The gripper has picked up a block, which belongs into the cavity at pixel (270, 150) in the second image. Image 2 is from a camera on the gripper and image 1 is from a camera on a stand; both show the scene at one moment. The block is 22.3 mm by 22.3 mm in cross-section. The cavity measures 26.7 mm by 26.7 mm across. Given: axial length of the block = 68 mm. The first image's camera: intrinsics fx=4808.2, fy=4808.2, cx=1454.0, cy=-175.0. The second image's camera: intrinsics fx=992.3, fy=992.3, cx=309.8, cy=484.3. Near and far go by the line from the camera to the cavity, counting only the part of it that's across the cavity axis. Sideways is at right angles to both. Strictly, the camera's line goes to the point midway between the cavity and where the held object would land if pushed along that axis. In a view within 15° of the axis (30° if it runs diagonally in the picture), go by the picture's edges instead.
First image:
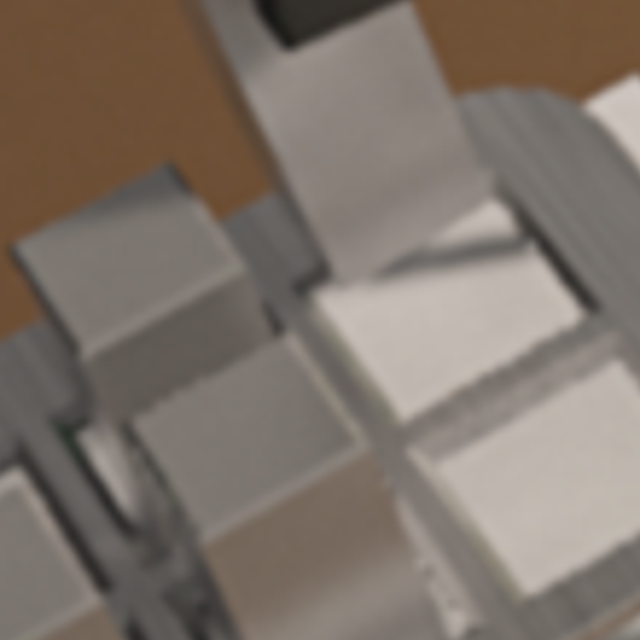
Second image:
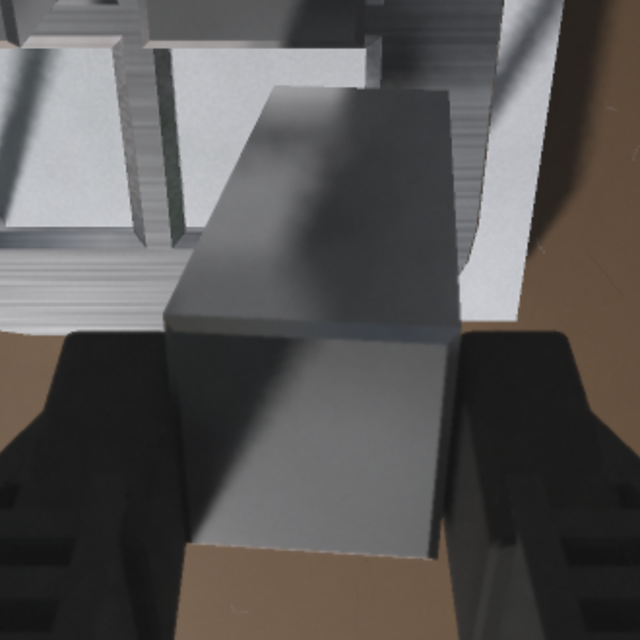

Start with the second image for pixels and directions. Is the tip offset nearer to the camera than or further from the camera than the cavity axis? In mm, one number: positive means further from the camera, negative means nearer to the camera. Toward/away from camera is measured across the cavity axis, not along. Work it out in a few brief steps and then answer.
The second image: tip at (358, 172), cavity at (270, 150)
The first image: tip at (380, 193), cavity at (445, 294)
Let g be the gap along the axis, d the offset away from the second image's camera, and s the offset to the right in the second image
s ≈ 12.3 mm
In the second image it looks 1.6 mm out along the axis: 0.35 g + 0.93 d - 0.11 s = 1.6
In the first image it looks 15.4 mm out along the axis: 0.67 g + 0.15 d + 0.73 s = 15.4
Solving: g = 9.7 mm, d = -0.5 mm
=> -0.5

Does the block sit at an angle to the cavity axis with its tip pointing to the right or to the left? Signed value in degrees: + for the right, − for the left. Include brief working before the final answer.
Tip at (358, 172)
50 mm back along its center line: (327, 347)
If it were straight, that would be at (378, 374)
The difference has a component of 51.4 px to the left
At about 10.51 px/mm, that's 51.4 / 10.51 = 4.9 mm
Its back end leans asin(4.9 / 50) = 6° that way, so its tip points to the right
=> 6

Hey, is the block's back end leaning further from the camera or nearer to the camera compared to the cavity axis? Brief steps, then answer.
If it were straight, the block would be seen about 22° from end-on
It's seen about 19° from end-on
Its back end leans 22 - 19 = 3° nearer to the camera, so its tip points further from the camera
=> nearer

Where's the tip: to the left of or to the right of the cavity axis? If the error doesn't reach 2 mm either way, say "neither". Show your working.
Tip at (358, 172), cavity at (270, 150)
Gap along the axis ≈ 9.7 mm
Pushed straight in, it lands at (356, 145)
Its miss has a component of 86.0 px to the right
Scale that way ≈ 7.0 px/mm
Offset = 86.0 / 7.0 = 12.3 mm
=> right

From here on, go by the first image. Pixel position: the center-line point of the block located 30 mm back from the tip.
(320, 61)

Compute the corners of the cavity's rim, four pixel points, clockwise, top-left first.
(308, 283), (489, 182), (583, 306), (399, 411)

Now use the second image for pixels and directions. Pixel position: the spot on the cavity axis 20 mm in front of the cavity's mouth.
(265, 208)

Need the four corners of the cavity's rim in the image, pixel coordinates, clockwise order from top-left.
(168, 51), (366, 51), (360, 237), (184, 237)

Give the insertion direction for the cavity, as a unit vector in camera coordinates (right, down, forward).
[0.00, -0.63, 0.78]

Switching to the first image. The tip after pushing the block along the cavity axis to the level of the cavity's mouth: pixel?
(399, 240)
